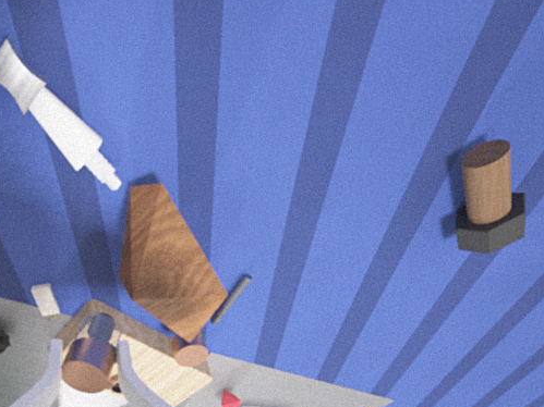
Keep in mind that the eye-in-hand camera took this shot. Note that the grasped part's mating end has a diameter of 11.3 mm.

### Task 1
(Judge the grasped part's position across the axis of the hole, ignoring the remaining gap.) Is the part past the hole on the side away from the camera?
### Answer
No

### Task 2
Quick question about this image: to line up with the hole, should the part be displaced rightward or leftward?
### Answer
It should be displaced rightward.

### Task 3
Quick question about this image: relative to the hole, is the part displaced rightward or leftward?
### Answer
It's displaced leftward.

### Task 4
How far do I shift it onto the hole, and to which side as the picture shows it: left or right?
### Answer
6.6 mm to the right

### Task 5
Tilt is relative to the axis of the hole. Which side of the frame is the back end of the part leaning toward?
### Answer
Left

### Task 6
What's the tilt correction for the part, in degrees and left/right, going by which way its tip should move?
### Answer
16° left

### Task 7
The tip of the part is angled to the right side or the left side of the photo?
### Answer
It is angled to the right side.
